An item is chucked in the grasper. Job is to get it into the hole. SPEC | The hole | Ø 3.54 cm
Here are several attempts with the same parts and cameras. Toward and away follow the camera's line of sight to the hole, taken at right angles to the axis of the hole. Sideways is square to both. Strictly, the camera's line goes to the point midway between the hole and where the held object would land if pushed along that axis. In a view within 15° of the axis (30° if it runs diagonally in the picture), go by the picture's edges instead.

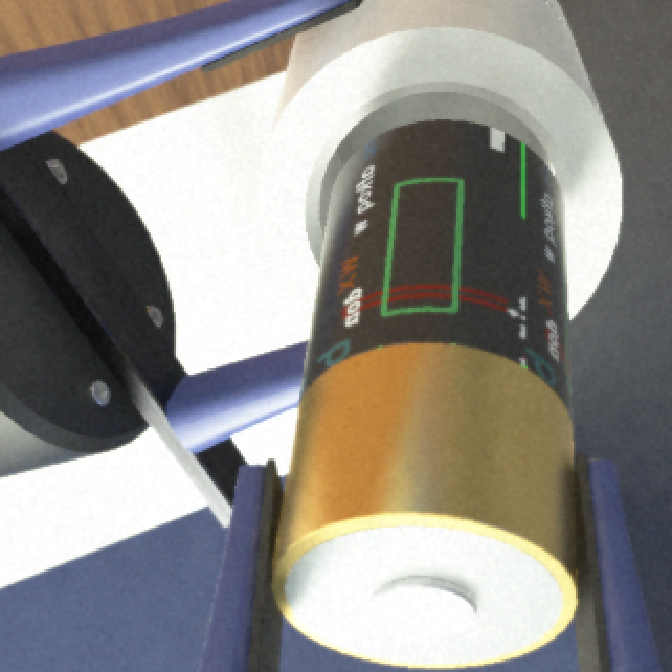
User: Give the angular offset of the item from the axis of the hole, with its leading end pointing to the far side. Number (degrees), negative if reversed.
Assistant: -15

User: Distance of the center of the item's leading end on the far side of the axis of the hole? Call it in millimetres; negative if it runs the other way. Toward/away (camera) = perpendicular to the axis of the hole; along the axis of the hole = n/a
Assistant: -3

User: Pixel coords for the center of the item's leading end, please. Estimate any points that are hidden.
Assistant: (446, 221)

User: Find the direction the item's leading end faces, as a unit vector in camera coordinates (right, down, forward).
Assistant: [0.05, -0.83, 0.55]

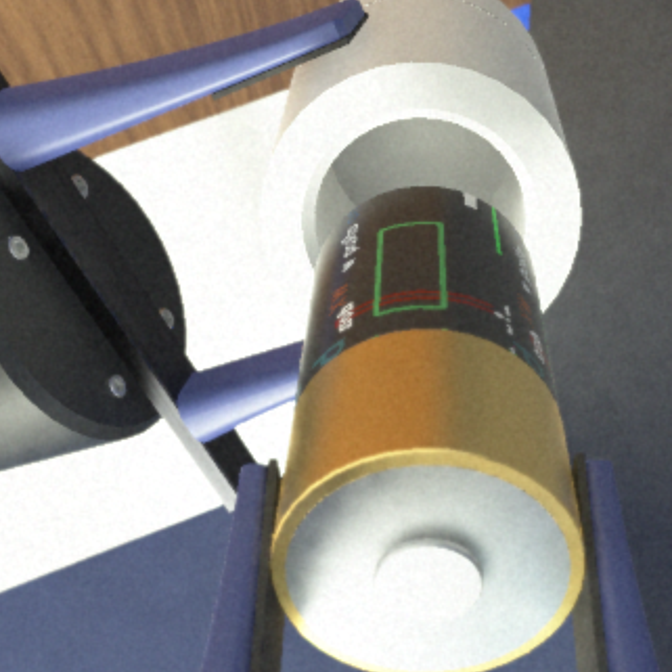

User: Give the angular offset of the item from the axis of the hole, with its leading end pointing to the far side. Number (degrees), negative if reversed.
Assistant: 0

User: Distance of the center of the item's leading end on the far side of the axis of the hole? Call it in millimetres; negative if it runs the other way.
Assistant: -1

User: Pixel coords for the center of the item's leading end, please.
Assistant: (424, 291)

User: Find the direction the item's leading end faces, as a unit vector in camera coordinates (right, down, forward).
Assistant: [-0.01, -0.66, 0.75]

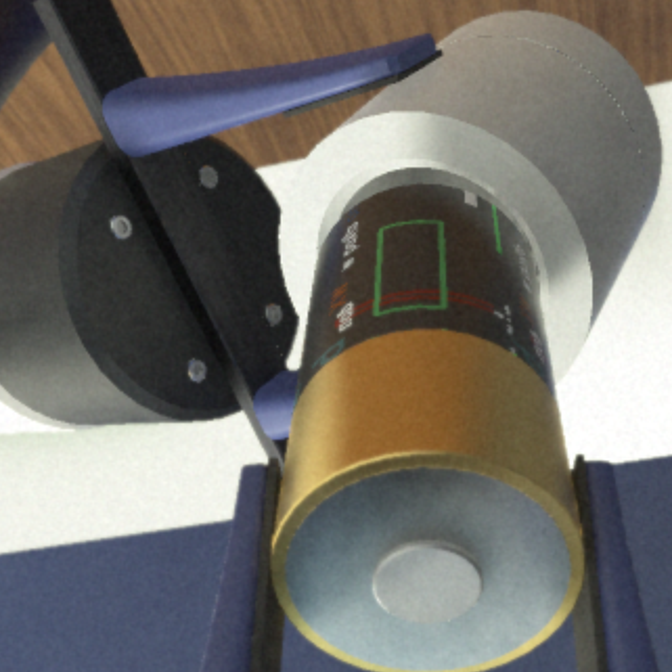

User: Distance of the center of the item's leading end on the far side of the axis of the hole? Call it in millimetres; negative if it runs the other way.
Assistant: -5

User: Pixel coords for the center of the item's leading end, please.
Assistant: (424, 289)

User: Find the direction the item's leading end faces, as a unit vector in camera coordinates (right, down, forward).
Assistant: [-0.01, -0.66, 0.75]

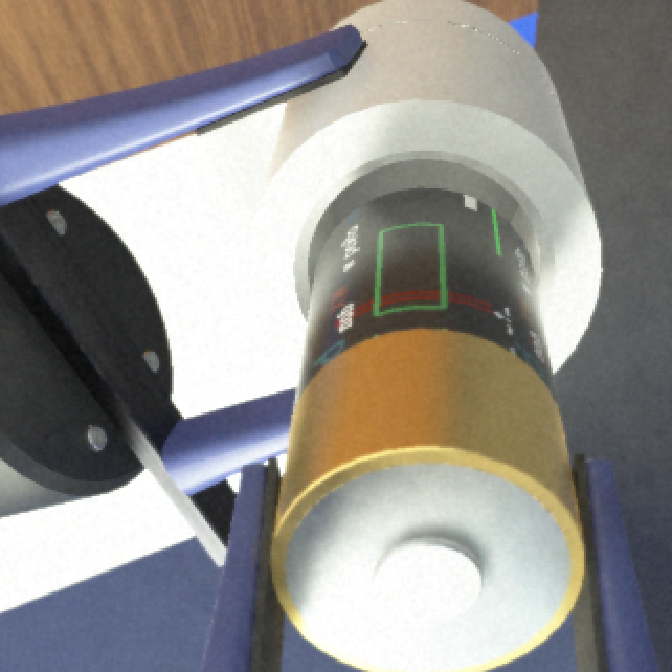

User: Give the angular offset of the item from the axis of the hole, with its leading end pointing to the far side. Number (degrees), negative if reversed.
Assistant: 0

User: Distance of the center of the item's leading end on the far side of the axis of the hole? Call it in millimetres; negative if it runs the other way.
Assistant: 1

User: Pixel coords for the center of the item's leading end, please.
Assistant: (424, 293)

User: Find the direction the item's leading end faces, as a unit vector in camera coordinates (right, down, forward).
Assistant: [-0.01, -0.65, 0.76]

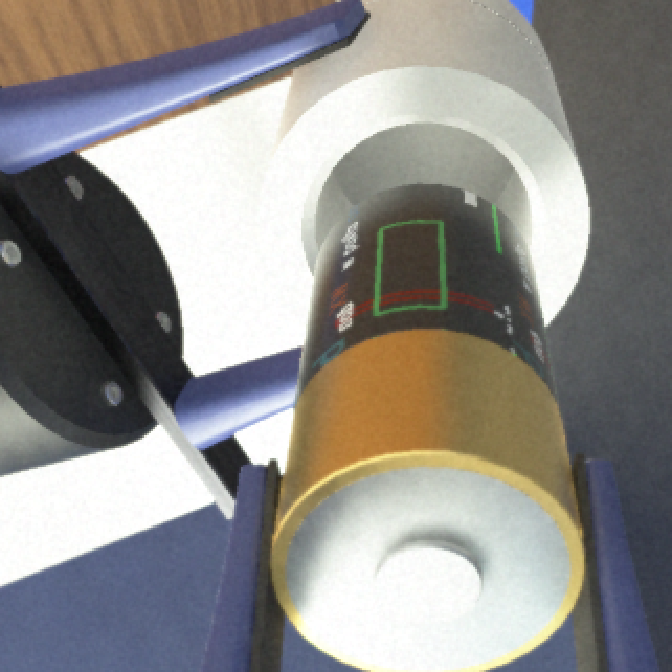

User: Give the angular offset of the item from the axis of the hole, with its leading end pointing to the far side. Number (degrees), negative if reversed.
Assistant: 0

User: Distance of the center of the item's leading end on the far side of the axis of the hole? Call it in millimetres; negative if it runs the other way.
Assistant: 0

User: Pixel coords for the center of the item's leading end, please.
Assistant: (424, 289)

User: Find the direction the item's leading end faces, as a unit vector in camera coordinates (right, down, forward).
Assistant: [-0.01, -0.66, 0.75]

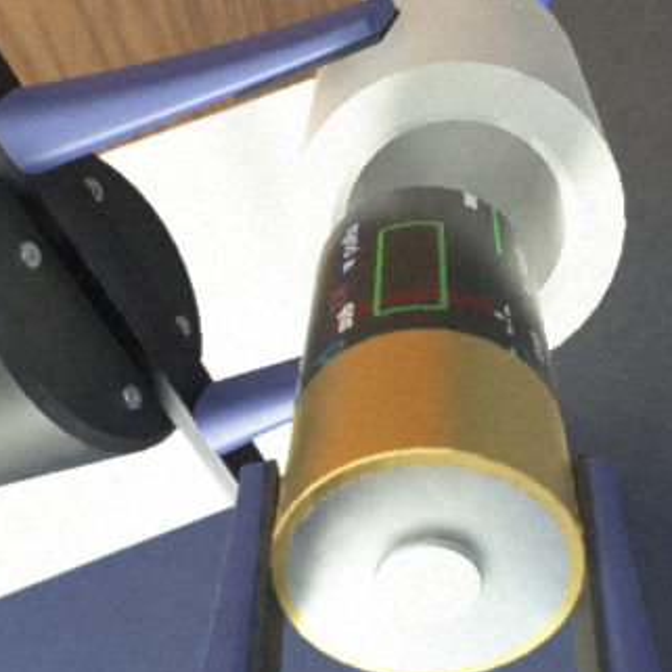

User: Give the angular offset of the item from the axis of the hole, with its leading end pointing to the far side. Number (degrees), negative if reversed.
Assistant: 0

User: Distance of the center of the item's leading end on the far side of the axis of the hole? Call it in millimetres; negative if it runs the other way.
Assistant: 2

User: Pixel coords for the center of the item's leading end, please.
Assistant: (424, 291)

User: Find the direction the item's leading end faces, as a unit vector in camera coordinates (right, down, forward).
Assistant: [-0.01, -0.66, 0.75]

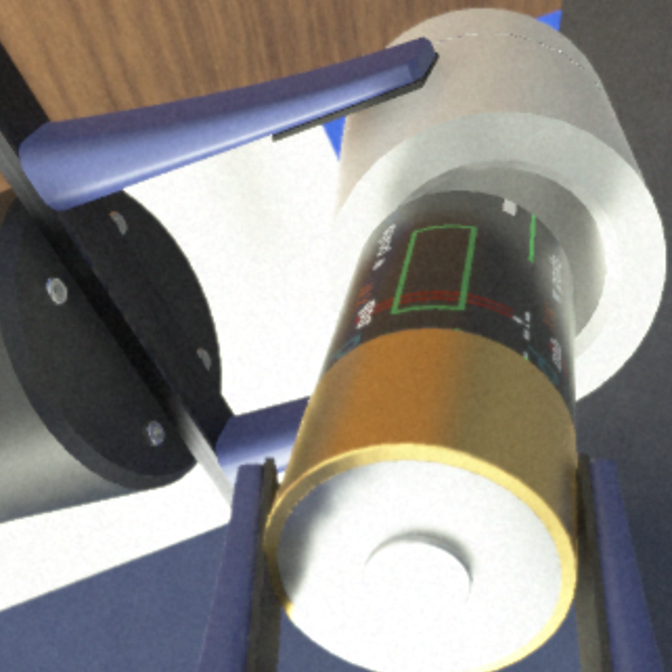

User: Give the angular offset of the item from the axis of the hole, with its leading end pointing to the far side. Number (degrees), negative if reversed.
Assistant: 1

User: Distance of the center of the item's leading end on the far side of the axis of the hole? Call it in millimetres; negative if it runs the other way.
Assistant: -3

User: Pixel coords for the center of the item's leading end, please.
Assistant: (462, 296)

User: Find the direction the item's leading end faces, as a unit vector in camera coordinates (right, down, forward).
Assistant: [0.10, -0.64, 0.76]

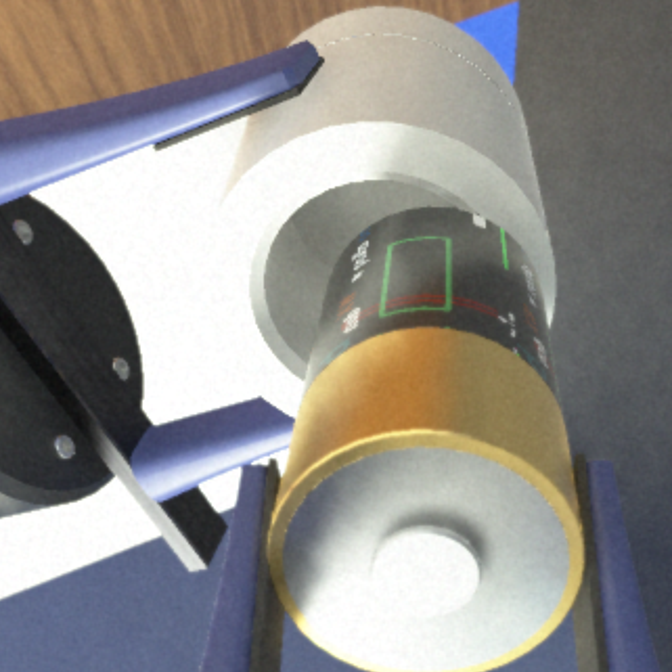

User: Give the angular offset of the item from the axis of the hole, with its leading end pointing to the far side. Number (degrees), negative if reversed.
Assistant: 5

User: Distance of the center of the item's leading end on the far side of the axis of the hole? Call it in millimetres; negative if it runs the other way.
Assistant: 1

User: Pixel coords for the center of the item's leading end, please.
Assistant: (434, 313)

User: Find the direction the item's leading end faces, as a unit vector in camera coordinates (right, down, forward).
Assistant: [0.02, -0.60, 0.80]
